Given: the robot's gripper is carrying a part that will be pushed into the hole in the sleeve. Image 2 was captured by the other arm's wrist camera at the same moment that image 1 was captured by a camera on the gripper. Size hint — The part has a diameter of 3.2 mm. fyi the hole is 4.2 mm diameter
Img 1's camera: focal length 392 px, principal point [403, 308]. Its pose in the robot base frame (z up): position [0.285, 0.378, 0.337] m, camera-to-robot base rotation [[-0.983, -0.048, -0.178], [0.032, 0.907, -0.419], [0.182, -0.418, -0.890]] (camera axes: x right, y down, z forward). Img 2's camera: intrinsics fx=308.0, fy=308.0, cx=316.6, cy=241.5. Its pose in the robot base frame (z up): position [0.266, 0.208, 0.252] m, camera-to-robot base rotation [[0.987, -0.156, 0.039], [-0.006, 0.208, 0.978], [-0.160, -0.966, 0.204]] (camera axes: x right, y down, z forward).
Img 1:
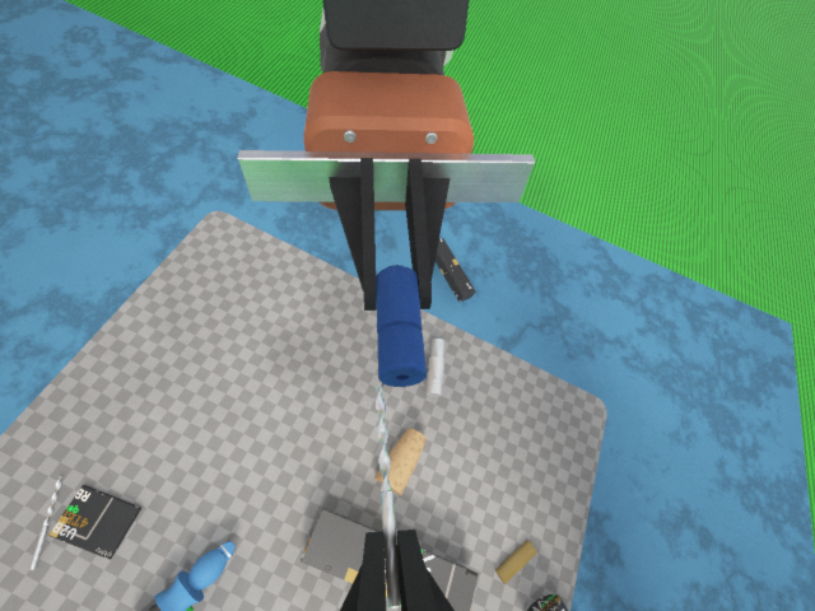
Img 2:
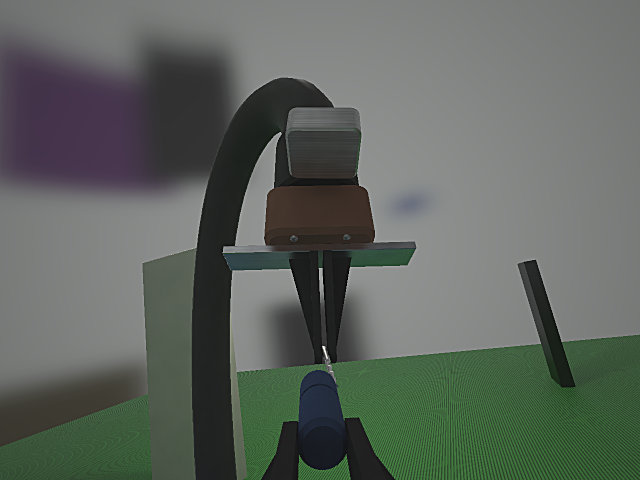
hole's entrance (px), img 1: [402, 378]
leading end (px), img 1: [379, 384]
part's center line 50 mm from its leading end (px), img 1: [393, 582]
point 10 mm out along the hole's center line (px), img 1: [404, 409]
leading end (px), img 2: [335, 385]
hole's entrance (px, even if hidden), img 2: [318, 388]
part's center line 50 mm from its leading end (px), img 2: [324, 350]
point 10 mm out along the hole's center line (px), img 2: [317, 378]
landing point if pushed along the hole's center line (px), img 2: [335, 387]
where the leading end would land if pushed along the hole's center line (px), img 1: [379, 378]

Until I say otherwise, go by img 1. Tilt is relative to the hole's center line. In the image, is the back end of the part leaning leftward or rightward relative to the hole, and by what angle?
Rightward, 2°

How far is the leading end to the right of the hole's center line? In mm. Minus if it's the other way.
-7.3

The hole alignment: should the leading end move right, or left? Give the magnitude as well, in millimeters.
right, 7.3 mm

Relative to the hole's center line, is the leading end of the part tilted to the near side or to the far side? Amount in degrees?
0°
